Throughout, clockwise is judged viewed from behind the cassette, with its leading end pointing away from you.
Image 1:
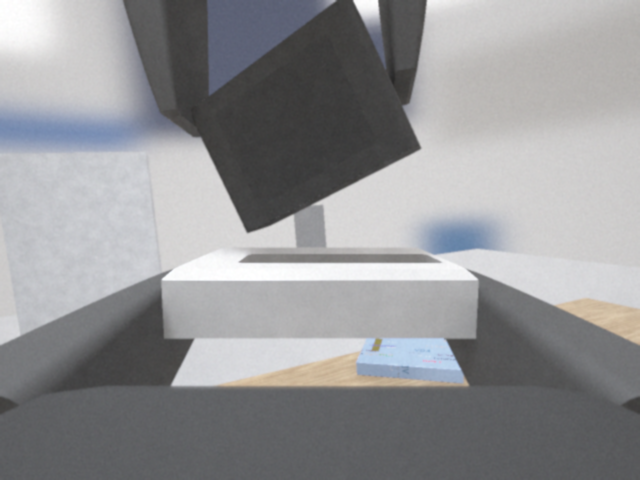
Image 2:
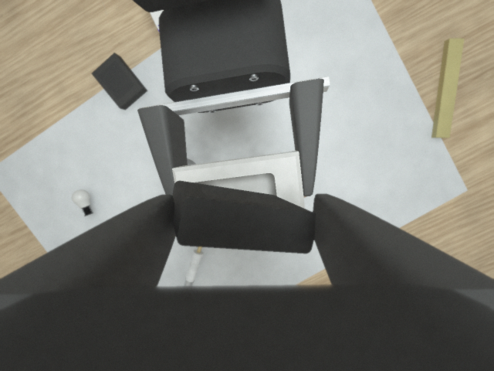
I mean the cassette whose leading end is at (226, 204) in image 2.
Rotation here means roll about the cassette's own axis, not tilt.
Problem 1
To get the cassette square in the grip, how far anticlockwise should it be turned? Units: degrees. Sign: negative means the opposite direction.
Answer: +12
